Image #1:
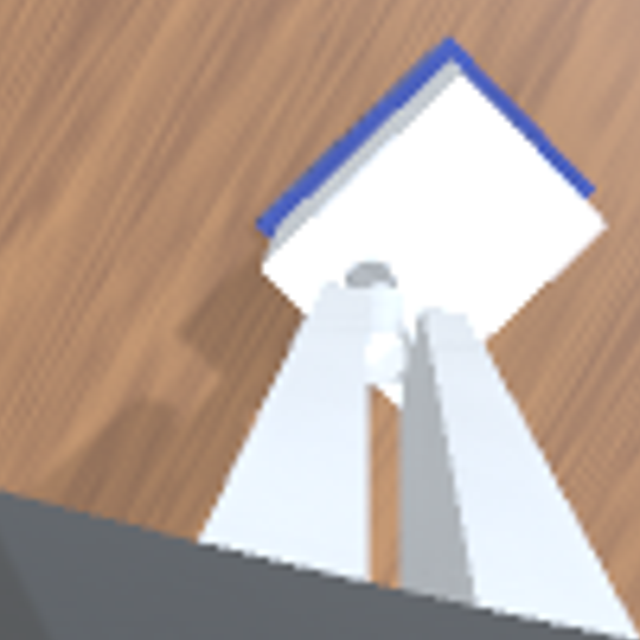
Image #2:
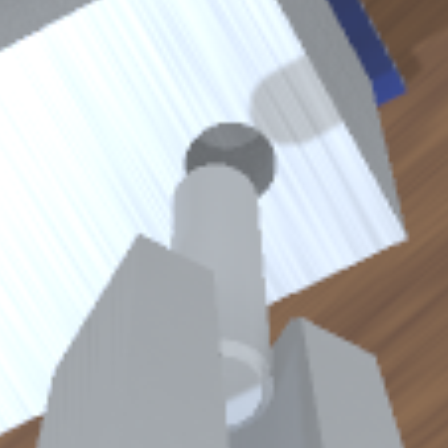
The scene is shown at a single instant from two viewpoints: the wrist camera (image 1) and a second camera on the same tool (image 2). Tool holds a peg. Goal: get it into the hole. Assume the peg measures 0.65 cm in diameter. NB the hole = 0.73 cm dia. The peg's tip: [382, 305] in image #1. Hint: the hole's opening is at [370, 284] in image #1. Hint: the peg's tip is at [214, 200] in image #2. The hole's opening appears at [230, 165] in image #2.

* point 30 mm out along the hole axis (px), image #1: [368, 331]
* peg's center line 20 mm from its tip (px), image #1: [382, 339]
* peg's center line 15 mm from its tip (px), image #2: [218, 283]
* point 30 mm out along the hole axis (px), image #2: [239, 327]
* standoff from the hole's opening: 11 mm
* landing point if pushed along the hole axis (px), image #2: [212, 150]
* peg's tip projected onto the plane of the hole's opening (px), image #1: [382, 290]
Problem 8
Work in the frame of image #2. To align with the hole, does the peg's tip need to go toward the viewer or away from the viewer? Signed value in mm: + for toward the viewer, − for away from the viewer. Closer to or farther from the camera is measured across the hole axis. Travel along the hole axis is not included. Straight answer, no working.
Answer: -1
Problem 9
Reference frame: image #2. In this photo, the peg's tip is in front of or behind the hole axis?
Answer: in front
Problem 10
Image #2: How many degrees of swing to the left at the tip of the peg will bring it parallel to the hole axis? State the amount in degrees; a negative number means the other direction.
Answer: 0.0
